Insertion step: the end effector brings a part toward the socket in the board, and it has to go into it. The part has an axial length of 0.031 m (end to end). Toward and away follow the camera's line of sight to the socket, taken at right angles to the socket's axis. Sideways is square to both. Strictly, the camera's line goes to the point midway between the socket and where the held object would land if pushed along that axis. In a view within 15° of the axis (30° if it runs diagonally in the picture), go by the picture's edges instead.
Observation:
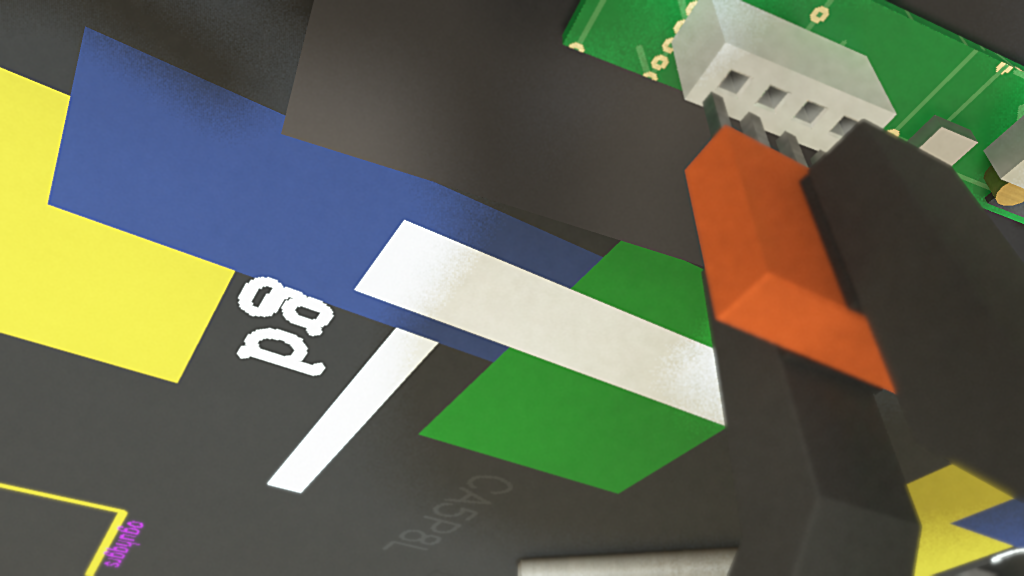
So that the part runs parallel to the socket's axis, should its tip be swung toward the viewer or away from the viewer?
toward
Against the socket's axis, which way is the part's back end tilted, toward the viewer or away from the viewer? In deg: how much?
toward, 4°
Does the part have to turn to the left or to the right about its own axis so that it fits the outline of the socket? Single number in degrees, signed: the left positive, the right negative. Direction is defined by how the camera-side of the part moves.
5
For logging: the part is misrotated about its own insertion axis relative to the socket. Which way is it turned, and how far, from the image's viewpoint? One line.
clockwise 5 degrees
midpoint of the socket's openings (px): [791, 106]
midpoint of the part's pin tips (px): [767, 129]
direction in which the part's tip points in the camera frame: [0.03, -0.72, 0.70]
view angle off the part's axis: 37°
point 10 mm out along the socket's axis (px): [814, 166]
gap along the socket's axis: 3 mm
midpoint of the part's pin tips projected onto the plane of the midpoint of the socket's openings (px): [762, 113]
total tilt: 4°
